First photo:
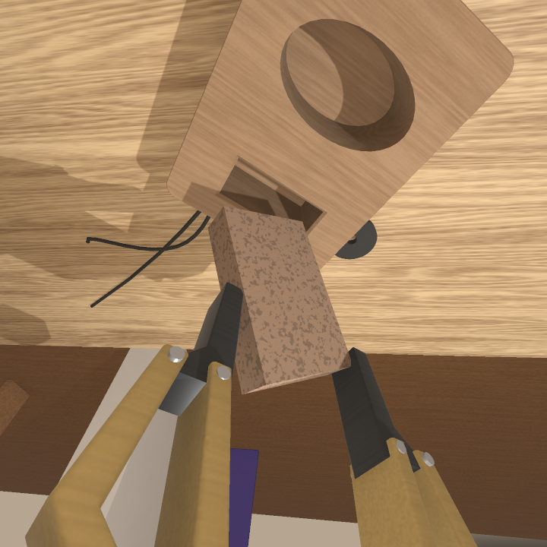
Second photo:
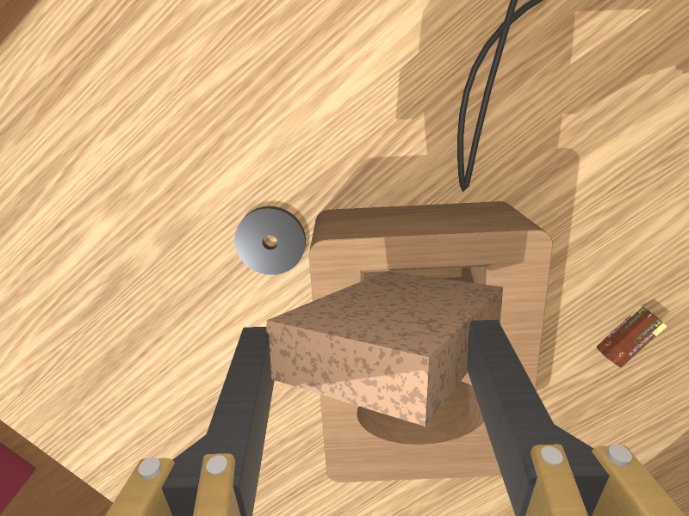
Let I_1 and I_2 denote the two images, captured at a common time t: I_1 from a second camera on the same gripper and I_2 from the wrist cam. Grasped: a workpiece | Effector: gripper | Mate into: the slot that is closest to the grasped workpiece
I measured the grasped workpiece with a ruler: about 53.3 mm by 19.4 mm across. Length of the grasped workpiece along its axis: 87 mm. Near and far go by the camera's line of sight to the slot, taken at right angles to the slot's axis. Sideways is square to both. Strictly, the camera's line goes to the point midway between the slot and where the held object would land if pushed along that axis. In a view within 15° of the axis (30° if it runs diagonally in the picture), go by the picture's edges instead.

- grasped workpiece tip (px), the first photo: [257, 224]
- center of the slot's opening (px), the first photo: [271, 203]
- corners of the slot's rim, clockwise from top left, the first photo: [238, 159], [323, 213], [299, 241], [218, 194]
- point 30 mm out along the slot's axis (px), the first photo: [266, 230]
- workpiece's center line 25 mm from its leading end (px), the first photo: [268, 262]
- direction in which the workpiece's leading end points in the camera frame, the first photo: [-0.25, -0.89, 0.39]
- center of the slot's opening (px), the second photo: [425, 294]
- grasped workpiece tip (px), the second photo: [439, 299]
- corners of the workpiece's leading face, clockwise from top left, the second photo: [386, 271], [503, 286], [499, 331], [385, 310]
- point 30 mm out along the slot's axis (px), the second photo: [437, 325]
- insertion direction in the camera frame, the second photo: [0.00, -0.36, 0.93]
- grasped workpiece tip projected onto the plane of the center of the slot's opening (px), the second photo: [432, 282]
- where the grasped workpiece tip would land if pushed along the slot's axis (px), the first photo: [261, 208]
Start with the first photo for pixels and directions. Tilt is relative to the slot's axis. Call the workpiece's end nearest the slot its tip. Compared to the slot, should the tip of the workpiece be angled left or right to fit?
Right.
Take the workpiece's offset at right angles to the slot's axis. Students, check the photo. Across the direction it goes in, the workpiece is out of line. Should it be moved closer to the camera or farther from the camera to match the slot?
Closer
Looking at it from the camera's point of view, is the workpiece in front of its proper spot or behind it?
behind
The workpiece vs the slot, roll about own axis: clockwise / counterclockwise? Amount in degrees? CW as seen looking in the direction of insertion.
clockwise, 1°
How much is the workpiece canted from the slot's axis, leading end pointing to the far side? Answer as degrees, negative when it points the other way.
-22
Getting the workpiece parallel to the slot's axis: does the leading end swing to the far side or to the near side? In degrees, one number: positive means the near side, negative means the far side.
-22
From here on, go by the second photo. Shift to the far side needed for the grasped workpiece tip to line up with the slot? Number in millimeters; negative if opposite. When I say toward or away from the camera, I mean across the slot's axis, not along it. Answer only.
4.8
